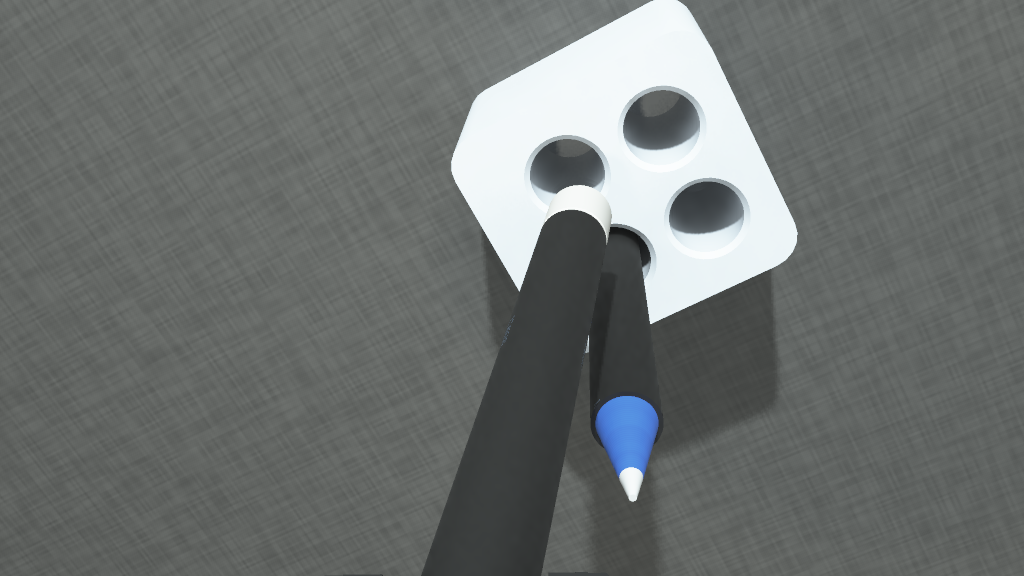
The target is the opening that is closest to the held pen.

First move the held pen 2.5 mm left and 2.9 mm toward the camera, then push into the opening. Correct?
Not yet. That move goes the wrong way. Swing the held pen's rear end 6 degrees right and 2 degrees toward the camera, pivoting on its leading end. Move the held pen 2.5 mm left and 2.9 mm away from the camera. Then slide it straight in.
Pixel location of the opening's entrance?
[567, 177]
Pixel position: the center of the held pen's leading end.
[580, 213]
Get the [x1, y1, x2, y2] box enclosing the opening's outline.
[529, 140, 605, 212]
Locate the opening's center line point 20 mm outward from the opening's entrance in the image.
[566, 210]
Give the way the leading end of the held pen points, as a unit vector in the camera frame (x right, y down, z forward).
[0.15, -0.42, 0.89]
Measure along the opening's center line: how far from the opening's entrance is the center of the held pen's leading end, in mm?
30.1 mm
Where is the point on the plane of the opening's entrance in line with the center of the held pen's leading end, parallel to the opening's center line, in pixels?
[580, 163]
